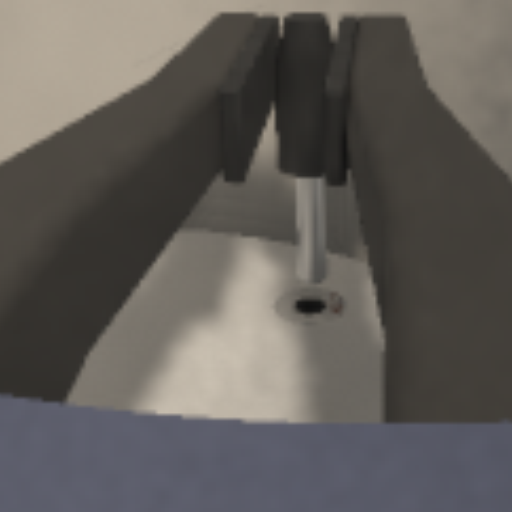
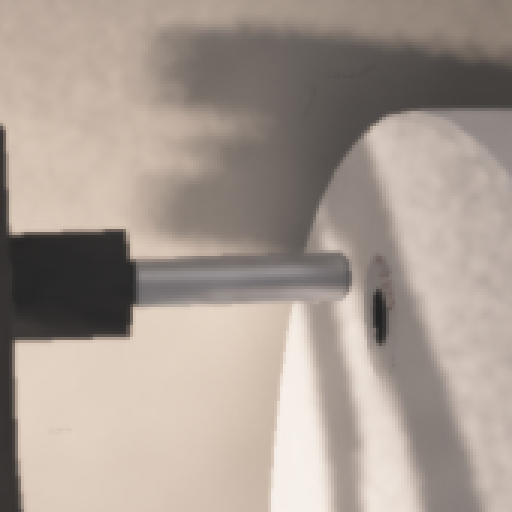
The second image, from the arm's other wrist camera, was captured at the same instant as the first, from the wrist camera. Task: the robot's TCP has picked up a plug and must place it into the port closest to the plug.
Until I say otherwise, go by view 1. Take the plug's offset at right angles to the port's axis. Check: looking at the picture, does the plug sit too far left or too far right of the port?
Too far right

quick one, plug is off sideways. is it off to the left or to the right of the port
to the right

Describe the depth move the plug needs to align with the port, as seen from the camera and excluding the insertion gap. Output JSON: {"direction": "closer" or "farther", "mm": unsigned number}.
{"direction": "closer", "mm": 4.0}

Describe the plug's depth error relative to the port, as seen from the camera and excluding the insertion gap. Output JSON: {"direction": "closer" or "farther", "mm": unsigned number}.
{"direction": "farther", "mm": 4.0}
